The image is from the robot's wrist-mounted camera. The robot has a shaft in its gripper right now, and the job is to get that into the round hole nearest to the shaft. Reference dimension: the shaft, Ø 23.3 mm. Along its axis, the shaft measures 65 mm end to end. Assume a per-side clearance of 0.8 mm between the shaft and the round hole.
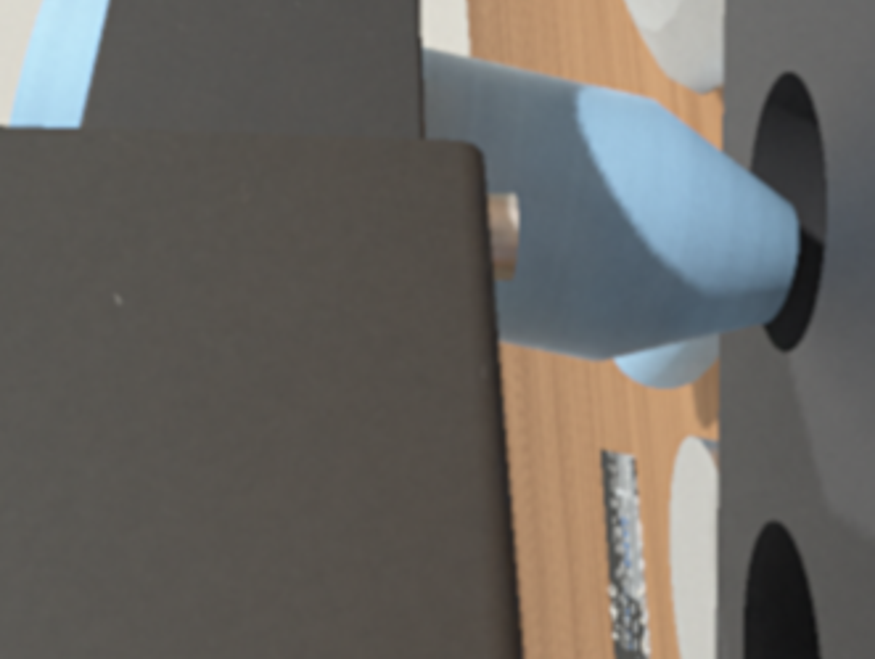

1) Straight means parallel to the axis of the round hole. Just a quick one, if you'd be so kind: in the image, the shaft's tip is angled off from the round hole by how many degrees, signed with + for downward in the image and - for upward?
+10.4°

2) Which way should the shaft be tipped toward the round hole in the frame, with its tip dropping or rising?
rising

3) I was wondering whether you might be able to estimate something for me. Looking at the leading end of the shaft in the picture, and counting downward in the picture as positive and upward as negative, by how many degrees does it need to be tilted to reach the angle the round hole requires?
-10.4°

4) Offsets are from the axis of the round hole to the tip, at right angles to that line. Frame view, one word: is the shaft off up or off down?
down

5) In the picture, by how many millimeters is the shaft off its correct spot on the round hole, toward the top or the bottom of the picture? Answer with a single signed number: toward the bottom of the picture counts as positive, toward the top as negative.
+4.5 mm

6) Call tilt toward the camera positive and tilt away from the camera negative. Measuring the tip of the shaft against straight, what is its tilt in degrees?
-4.0°

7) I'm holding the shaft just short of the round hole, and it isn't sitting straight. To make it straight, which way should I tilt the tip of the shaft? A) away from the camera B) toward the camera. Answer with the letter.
B
